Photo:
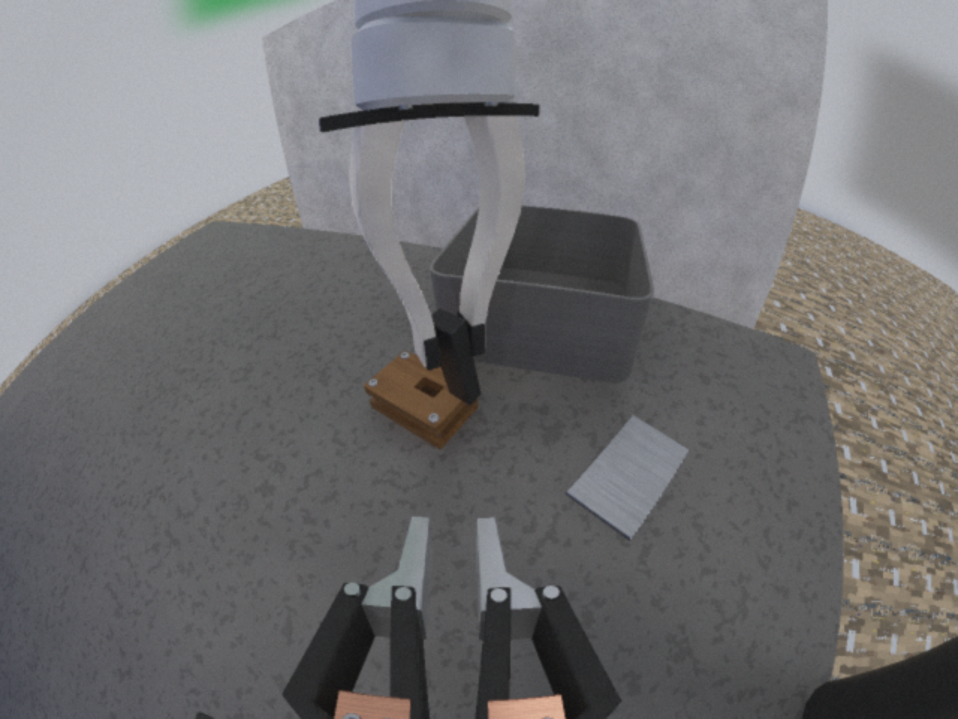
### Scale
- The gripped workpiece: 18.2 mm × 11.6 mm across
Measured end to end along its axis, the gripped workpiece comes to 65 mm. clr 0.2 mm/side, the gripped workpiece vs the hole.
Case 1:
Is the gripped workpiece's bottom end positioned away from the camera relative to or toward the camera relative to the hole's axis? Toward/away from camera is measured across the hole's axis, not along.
toward

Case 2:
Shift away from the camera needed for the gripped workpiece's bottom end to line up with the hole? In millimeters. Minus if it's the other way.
+20.8

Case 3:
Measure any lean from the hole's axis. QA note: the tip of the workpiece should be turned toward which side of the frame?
Left

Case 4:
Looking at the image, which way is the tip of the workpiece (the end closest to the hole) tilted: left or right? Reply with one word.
right

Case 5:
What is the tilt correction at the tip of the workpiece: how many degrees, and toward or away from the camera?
7° toward the camera

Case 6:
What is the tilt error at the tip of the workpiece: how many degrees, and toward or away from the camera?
7° away from the camera

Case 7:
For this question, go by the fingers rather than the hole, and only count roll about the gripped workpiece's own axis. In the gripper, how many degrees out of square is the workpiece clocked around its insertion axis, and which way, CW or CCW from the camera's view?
25° CCW

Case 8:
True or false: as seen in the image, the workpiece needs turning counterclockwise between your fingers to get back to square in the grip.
False

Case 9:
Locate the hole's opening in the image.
(428, 387)

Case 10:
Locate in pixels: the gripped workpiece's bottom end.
(465, 393)

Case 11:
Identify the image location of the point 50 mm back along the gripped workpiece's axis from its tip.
(450, 339)

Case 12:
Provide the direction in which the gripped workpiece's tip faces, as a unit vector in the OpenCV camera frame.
[0.13, 0.63, 0.77]

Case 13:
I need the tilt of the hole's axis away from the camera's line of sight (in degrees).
44°
